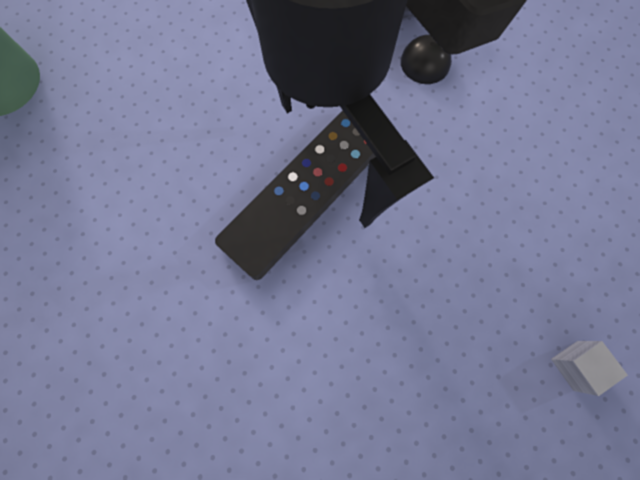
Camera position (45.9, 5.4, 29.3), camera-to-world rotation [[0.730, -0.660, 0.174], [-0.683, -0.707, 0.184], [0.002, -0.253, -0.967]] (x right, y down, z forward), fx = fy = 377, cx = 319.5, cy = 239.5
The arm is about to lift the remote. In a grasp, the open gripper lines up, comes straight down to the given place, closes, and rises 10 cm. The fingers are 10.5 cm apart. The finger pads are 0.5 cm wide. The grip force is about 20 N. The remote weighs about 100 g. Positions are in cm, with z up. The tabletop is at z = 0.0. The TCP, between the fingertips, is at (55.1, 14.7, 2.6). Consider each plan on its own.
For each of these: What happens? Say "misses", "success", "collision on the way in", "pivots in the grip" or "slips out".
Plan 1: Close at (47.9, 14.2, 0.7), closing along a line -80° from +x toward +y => success
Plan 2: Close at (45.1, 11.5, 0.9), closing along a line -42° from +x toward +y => misses
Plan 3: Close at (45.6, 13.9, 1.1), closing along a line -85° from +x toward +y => success
